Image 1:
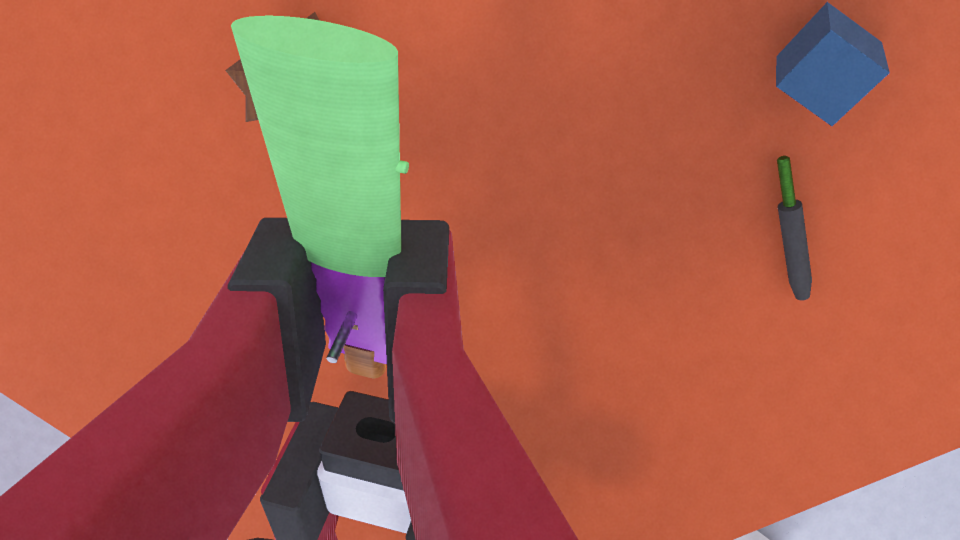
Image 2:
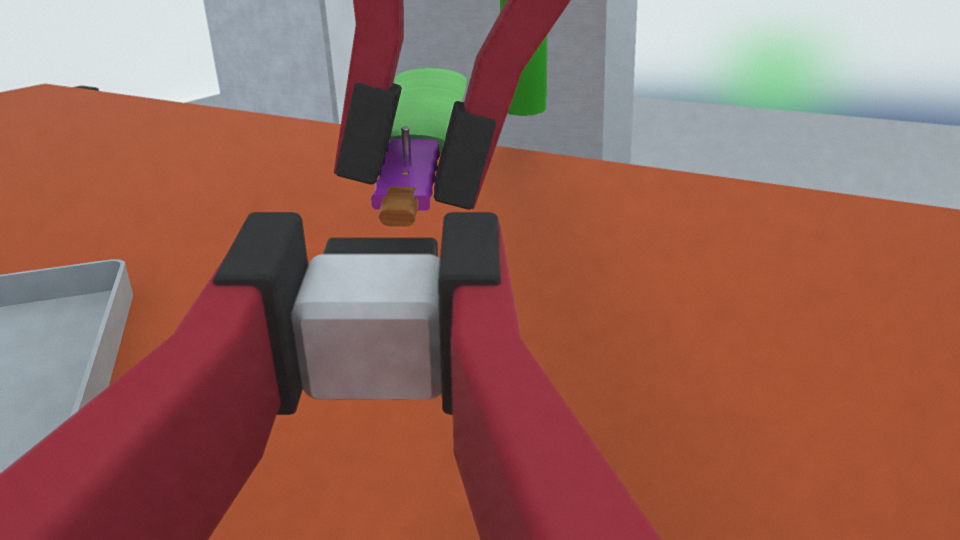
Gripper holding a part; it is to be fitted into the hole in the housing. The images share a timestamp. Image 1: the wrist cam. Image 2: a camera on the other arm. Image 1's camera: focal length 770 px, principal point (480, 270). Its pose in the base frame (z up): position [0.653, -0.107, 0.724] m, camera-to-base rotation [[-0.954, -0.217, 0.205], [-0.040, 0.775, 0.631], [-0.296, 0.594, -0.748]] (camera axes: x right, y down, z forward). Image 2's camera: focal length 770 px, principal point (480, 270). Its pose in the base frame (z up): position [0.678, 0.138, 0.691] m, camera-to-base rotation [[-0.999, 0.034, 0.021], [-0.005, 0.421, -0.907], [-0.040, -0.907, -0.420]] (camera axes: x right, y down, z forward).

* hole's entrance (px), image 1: (376, 429)
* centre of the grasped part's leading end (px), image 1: (366, 366)
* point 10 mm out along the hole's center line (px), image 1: (371, 400)
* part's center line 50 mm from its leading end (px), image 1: (333, 162)
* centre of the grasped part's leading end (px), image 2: (396, 218)
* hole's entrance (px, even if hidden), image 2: (385, 275)
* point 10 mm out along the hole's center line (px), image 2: (390, 246)
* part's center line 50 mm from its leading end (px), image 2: (423, 110)
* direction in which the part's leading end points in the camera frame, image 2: [-0.05, 0.60, -0.80]
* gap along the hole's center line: 21 mm
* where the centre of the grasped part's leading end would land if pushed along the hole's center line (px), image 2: (385, 273)
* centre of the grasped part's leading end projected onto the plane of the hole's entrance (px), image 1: (376, 430)
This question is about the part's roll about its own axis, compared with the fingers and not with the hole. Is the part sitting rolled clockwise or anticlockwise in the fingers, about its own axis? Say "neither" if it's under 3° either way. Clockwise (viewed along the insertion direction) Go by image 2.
clockwise
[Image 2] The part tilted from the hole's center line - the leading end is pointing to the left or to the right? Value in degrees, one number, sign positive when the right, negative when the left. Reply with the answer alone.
-1.6
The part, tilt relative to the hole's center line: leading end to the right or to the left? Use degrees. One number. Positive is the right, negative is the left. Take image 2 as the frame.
-1.6
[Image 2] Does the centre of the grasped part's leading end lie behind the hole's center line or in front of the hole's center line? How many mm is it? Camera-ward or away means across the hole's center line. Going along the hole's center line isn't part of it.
0 mm
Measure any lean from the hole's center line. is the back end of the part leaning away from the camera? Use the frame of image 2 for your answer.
no
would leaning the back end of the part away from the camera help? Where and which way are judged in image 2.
yes
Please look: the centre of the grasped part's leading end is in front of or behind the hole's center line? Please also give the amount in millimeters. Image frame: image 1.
0 mm
